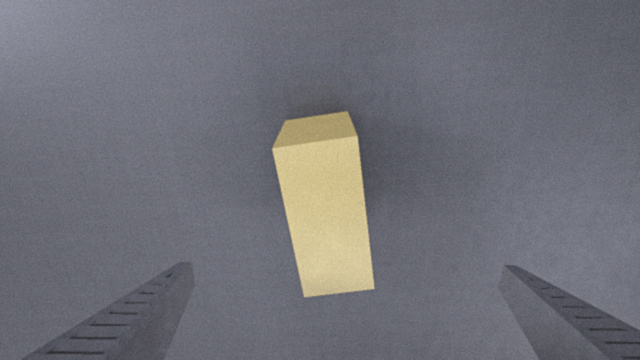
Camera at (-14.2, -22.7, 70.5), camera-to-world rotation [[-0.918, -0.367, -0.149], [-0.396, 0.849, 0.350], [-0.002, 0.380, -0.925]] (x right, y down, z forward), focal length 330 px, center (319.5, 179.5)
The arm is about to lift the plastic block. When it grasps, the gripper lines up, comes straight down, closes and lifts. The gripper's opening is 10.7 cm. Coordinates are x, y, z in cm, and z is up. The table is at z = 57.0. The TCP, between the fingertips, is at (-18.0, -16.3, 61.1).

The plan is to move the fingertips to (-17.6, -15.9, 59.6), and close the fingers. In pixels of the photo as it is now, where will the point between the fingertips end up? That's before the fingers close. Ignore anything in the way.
(332, 253)

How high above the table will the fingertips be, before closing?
2.6 cm

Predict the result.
It's held firmly, and lifts cleanly.
